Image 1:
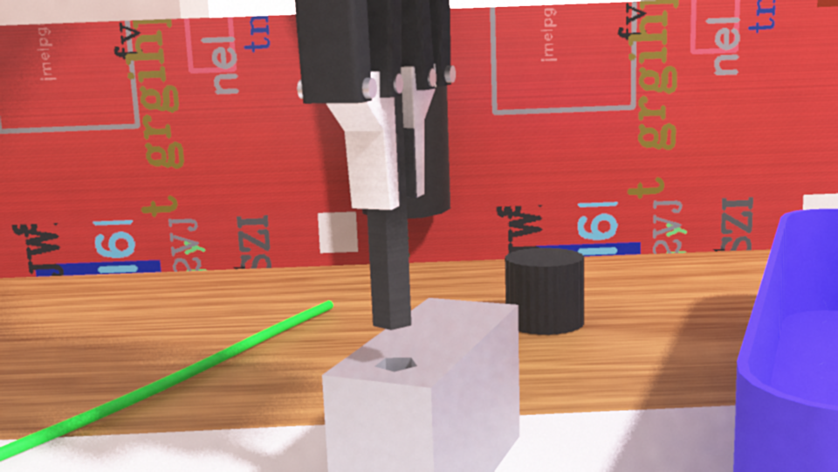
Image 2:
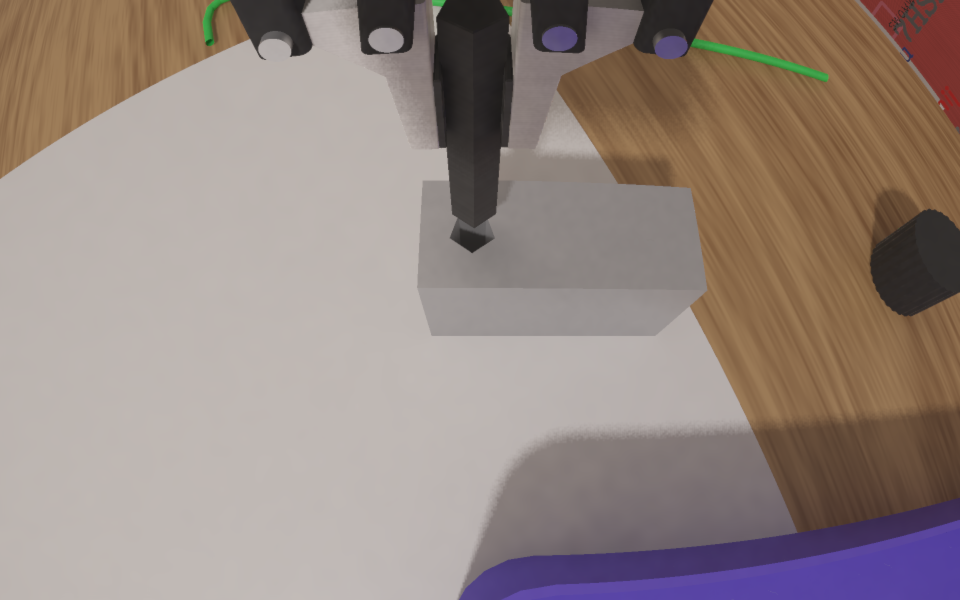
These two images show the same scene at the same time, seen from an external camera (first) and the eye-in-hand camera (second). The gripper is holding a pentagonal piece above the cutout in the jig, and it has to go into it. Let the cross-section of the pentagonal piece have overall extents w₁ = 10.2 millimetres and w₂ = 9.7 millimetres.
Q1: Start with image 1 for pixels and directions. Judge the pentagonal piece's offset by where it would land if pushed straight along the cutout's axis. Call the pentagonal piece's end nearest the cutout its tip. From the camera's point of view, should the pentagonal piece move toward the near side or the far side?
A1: Toward the near side.
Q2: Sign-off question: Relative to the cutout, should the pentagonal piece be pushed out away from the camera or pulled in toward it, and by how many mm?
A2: In toward the camera, 1 mm
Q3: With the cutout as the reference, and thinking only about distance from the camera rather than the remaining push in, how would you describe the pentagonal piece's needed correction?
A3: Closer to the camera
